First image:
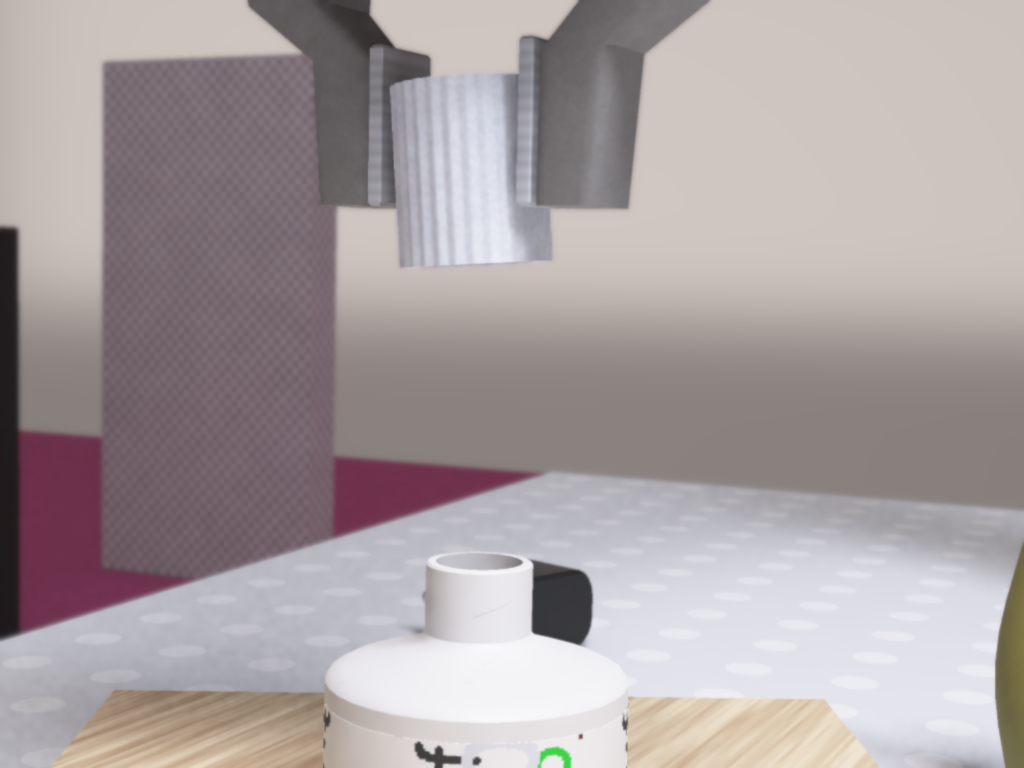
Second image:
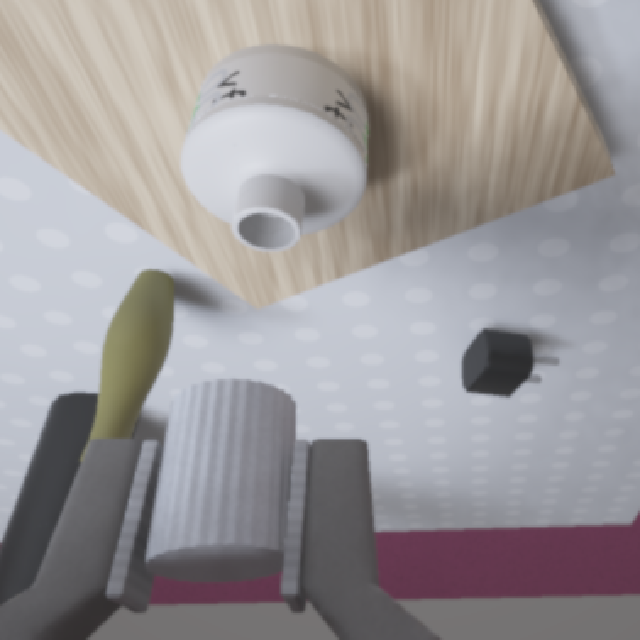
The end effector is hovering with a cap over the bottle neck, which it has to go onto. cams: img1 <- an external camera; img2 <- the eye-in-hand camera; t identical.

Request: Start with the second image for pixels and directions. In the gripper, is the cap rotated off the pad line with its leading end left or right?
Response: left
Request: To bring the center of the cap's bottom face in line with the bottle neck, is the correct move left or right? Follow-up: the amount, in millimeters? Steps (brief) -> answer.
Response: Leading end at (234, 408), bottle neck at (266, 231)
Gap along the axis ≈ 44.6 mm
Pushed straight on, it lands at (264, 223)
Its miss has a component of 3.1 px left
Scale that way ≈ 4.4 px/mm
Offset = 3.1 / 4.4 = 0.7 mm
Answer: 0.7 mm right
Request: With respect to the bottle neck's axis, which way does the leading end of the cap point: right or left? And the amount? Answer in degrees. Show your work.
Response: Leading end at (234, 408)
20 mm back along its center line: (224, 522)
If it were straight, that would be at (216, 524)
The difference has a component of 7.6 px right
At about 6.25 px/mm, that's 7.6 / 6.25 = 1.2 mm
Its back end leans asin(1.2 / 20) = 3° that way, so its leading end points left
Answer: 3° left
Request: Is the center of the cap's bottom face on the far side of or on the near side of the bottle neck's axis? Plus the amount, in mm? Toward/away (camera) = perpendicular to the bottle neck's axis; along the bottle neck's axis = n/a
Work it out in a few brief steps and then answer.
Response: The second image: leading end at (234, 408), bottle neck at (266, 231)
The first image: leading end at (476, 264), bottle neck at (479, 561)
Let g be the gap along the axis, d the offset away from the second image's camera, and s the offset to the right in the second image
s ≈ -0.7 mm
In the second image it looks 33.0 mm out along the axis: 0.78 g + 0.63 d = 33.0
In the first image it looks -1.4 mm across the axis (right is positive): 0.71 d - 0.7 s = -1.4
Solving: g = 44.5 mm, d = -2.7 mm
Answer: 2.7 mm to the near side
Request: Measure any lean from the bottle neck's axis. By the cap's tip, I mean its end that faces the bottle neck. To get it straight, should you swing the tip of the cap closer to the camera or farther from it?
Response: closer
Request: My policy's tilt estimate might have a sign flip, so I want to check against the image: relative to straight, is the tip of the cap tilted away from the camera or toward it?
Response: The tip is tilted away from the camera.
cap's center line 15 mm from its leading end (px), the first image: (471, 162)
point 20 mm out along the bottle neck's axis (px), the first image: (482, 429)
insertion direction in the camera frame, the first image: [-0.02, 1.00, 0.08]
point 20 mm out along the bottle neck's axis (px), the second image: (255, 303)
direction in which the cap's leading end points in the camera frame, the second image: [-0.07, -0.75, 0.66]
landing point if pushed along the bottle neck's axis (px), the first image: (470, 564)
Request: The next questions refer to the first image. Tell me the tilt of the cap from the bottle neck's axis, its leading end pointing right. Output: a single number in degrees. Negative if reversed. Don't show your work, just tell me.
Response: 4
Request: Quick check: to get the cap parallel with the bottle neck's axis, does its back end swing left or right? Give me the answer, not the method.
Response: right
